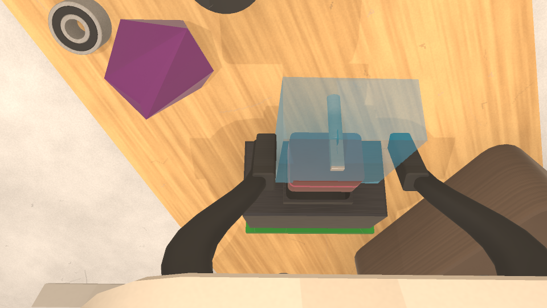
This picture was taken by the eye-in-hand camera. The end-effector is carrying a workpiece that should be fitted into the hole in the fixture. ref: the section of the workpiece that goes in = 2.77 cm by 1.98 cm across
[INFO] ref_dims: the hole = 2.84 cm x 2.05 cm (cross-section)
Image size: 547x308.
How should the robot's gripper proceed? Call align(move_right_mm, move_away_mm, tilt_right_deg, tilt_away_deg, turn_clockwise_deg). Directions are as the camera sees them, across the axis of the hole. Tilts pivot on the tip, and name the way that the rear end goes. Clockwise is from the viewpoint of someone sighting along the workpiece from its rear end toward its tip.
align(-0.1, 0.0, -4, -1, 1)

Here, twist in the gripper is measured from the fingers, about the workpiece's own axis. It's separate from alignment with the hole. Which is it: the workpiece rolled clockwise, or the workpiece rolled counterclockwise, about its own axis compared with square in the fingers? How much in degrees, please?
1° counterclockwise

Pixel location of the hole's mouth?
(317, 177)

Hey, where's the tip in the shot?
(319, 169)

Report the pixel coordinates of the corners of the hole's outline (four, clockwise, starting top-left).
(286, 155), (347, 155), (350, 199), (286, 199)

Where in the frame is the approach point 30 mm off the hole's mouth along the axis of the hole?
(323, 155)

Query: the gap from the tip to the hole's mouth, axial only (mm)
12.2

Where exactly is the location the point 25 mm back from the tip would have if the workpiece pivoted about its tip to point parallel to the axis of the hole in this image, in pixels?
(325, 149)
